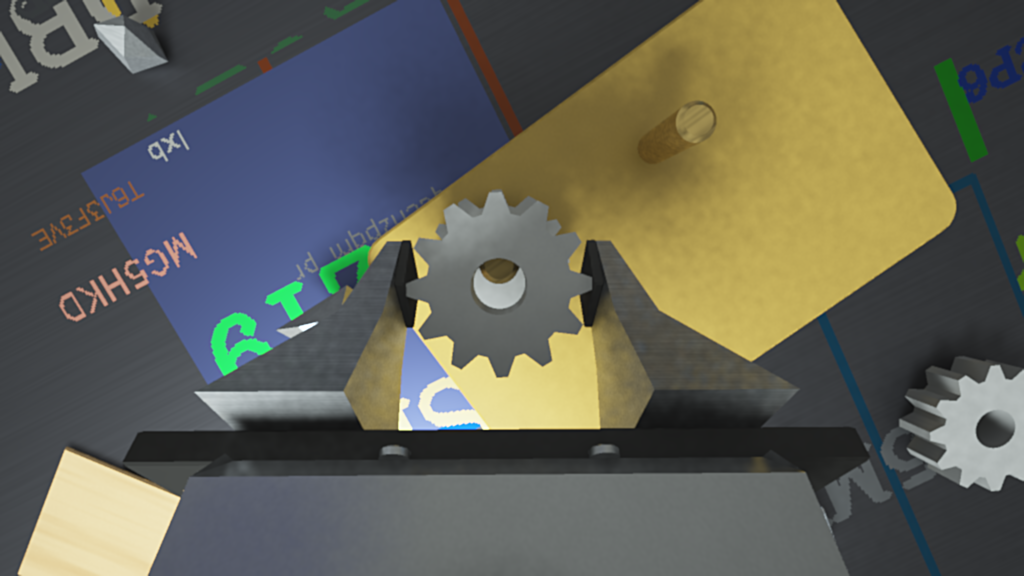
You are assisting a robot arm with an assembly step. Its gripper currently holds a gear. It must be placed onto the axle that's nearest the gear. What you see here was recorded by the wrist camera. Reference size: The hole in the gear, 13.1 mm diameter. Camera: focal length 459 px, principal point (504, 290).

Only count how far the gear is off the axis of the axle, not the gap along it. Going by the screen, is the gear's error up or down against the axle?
The error is down on the screen.
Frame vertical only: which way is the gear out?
Toward the bottom
